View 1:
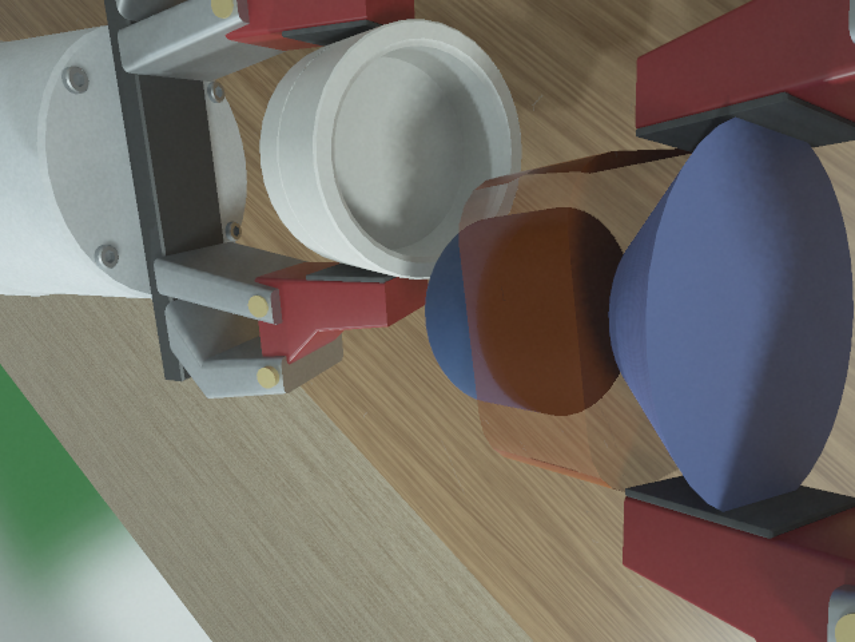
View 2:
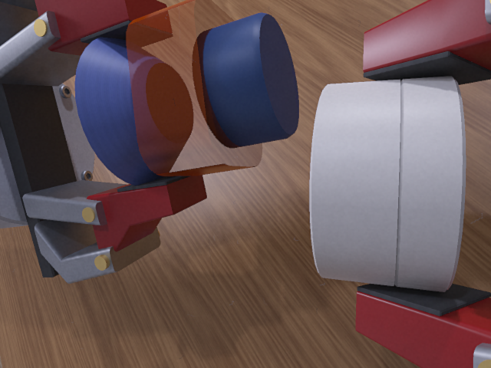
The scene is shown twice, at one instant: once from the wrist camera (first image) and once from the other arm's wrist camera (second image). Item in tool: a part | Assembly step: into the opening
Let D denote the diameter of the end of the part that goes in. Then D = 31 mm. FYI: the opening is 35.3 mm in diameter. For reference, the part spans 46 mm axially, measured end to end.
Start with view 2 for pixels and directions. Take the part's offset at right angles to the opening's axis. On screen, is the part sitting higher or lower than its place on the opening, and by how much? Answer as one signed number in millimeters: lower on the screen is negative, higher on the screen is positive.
+25.2 mm
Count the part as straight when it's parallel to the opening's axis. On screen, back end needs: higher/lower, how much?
Higher, 9°
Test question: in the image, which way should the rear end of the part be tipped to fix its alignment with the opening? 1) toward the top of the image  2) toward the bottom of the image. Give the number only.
1
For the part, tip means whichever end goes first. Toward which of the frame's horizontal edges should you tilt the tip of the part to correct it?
Toward the bottom edge
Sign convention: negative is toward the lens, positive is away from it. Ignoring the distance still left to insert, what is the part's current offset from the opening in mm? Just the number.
7.2
